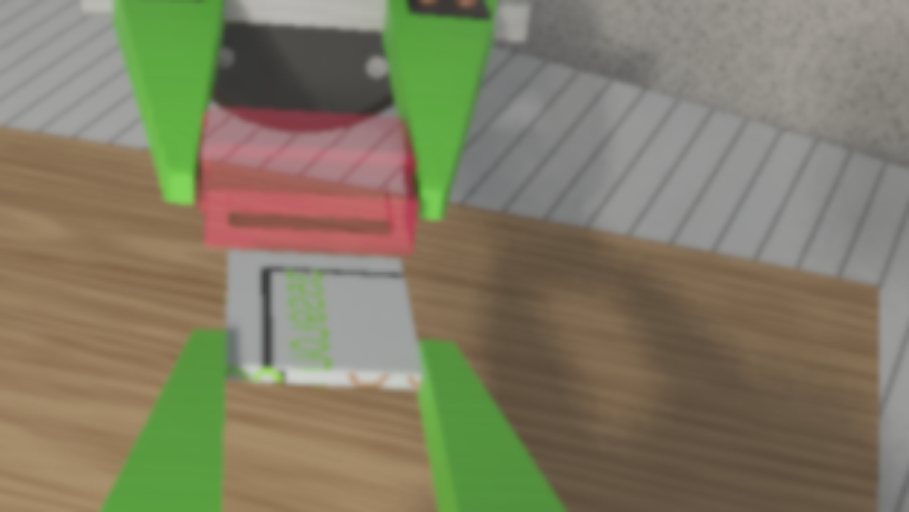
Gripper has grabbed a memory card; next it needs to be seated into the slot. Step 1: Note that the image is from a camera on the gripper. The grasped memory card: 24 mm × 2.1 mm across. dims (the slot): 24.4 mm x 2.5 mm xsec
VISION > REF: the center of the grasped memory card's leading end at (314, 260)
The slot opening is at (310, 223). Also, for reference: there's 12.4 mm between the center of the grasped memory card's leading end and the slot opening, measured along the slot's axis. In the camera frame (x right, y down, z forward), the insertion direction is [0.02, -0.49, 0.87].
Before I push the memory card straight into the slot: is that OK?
Yes. It's lined up and straight, so push it straight in.

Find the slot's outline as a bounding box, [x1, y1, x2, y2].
[227, 211, 393, 235]

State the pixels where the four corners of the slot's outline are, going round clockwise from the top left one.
(228, 211), (393, 220), (392, 235), (227, 227)

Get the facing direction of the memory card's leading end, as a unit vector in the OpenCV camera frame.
[0.02, -0.49, 0.87]

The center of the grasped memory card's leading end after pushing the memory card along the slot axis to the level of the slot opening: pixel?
(310, 223)
